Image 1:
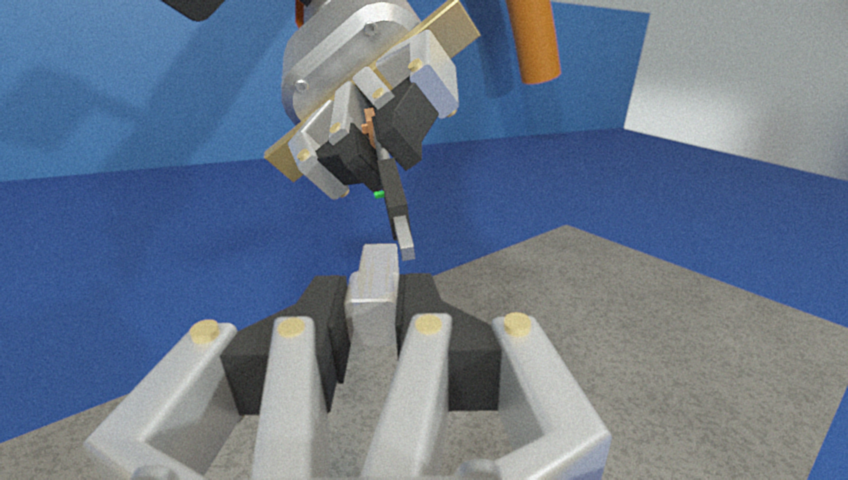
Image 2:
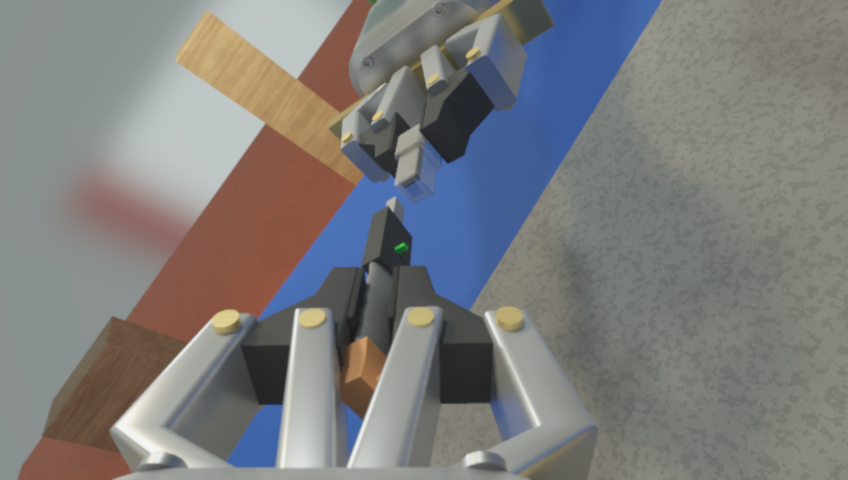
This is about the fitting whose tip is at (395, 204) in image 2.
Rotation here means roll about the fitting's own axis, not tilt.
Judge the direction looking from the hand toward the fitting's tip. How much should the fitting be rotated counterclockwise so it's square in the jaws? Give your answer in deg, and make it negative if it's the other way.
-31
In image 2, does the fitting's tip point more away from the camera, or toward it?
away
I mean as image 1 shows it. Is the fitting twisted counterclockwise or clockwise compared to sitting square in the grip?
clockwise
